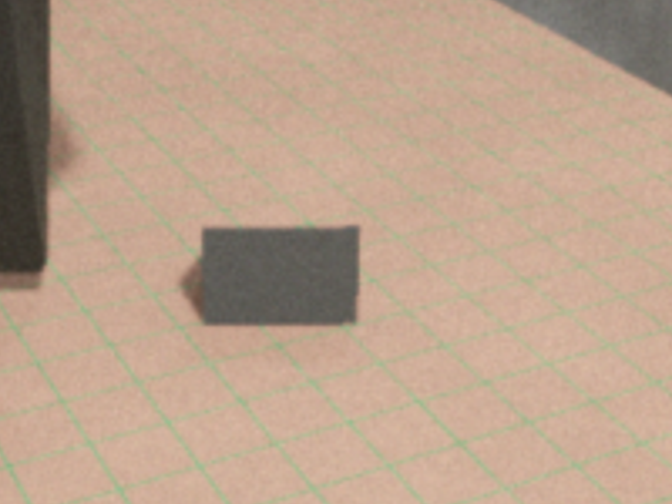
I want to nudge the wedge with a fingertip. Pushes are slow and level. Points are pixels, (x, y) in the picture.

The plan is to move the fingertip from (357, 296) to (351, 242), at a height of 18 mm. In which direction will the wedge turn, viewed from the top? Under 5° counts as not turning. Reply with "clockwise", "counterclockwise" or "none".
counterclockwise
